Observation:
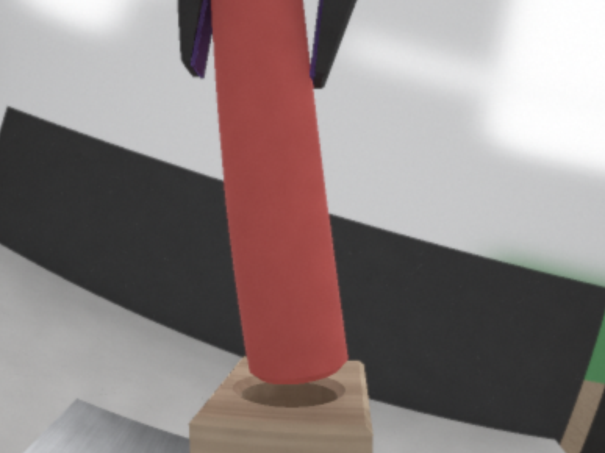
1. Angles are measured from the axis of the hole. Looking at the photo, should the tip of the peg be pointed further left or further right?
It should be pointed further left.
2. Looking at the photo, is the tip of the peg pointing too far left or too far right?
It's pointing too far right.
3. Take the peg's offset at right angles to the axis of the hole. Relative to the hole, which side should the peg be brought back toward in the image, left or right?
Left
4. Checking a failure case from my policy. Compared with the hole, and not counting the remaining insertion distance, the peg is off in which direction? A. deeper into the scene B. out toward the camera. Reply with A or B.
B
